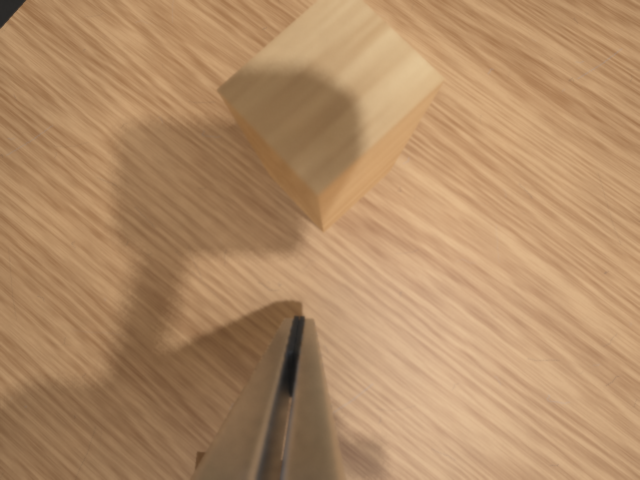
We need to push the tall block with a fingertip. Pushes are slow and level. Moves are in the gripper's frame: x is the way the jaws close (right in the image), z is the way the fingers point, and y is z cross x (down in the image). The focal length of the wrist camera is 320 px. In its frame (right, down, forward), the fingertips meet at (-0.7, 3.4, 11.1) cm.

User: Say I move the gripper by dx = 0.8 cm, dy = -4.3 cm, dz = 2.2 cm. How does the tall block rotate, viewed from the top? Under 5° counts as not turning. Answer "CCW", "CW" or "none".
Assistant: none

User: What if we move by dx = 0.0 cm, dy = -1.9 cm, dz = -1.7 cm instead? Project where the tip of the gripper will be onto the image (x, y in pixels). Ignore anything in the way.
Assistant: (292, 318)

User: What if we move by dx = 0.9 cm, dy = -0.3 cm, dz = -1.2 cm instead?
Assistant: (325, 354)

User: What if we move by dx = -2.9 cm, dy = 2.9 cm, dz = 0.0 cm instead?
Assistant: (226, 396)
